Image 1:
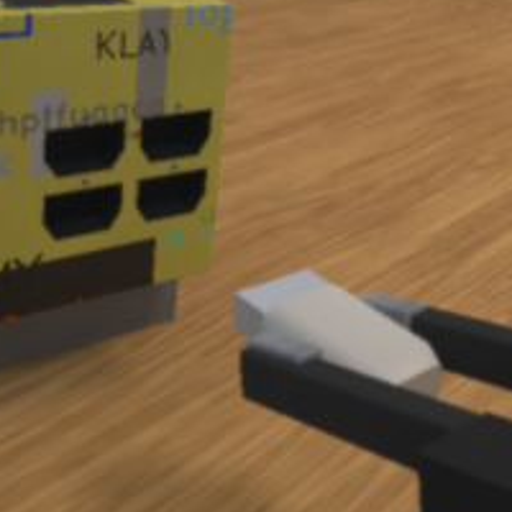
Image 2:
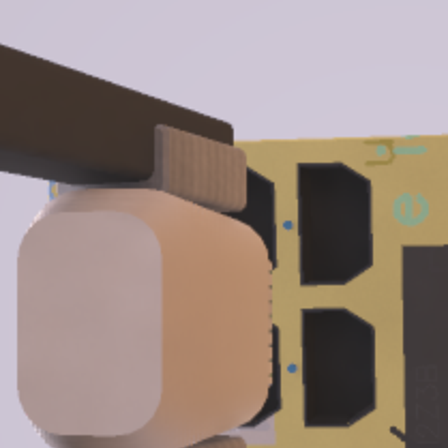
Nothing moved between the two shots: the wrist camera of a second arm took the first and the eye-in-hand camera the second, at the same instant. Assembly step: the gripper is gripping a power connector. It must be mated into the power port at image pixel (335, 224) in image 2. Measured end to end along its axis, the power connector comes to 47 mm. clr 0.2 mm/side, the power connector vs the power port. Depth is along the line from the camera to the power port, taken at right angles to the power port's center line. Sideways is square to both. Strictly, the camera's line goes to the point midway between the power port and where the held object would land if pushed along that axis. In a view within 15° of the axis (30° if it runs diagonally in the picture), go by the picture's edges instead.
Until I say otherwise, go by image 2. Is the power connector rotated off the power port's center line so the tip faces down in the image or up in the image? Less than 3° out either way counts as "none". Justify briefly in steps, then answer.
Tip at [224, 323]
30 mm back along its center line: [150, 323]
If it were straight, that would be at [149, 349]
The difference has a component of 25.5 px up in the image
At about 9.14 px/mm, that's 25.5 / 9.14 = 2.8 mm
Its rear end leans asin(2.8 / 30) = 5° that way, so its tip points down in the image
Final answer: down

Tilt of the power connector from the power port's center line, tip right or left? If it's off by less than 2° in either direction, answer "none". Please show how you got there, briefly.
Tip at [224, 323]
30 mm back along its center line: [150, 323]
If it were straight, that would be at [149, 349]
The difference has a component of 1.5 px right
At about 8.91 px/mm, that's 1.5 / 8.91 = 0.2 mm
Its rear end leans asin(0.2 / 30) = 0° that way
Final answer: none

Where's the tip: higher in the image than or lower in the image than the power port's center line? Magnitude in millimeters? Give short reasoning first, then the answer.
Tip at [224, 323], power port at [335, 224]
Gap along the axis ≈ 72.2 mm
Pushed straight in, it lands at [319, 291]
Its miss has a component of 67.1 px down in the image
Scale that way ≈ 4.86 px/mm
Offset = 67.1 / 4.86 = 13.8 mm
Final answer: lower, 13.8 mm

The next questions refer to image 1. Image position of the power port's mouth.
[171, 195]

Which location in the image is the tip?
[269, 303]

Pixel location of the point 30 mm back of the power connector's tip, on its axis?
[354, 363]

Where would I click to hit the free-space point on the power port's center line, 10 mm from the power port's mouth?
[188, 208]

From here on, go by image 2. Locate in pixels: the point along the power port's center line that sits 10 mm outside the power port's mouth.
[326, 224]

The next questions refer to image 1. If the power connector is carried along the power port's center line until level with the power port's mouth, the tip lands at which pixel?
[133, 192]
